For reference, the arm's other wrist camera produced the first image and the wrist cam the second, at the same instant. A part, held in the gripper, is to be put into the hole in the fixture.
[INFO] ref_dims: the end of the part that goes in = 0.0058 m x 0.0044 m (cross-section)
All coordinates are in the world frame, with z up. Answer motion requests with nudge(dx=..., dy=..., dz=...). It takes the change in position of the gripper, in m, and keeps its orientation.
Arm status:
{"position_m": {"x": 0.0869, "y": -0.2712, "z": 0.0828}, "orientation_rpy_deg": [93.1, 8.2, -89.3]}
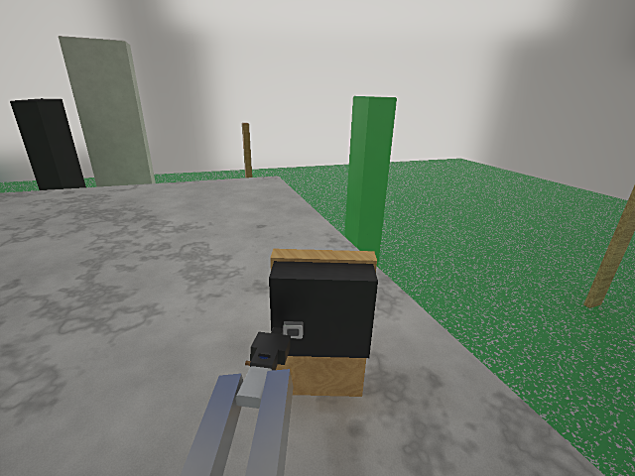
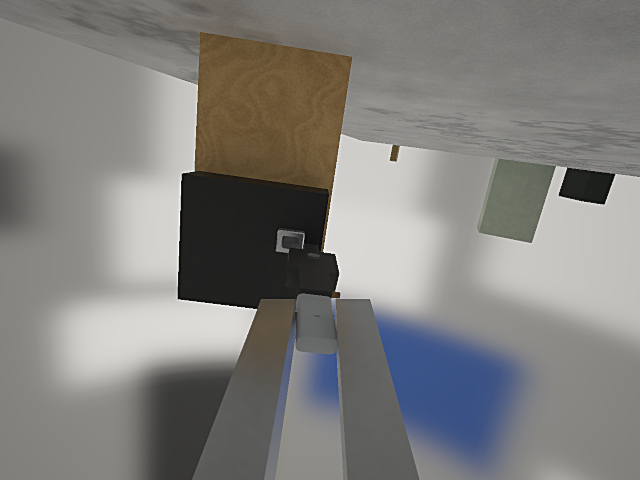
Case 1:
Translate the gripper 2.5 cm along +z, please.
nudge(dx=0.0000, dy=0.0000, dz=0.0250)
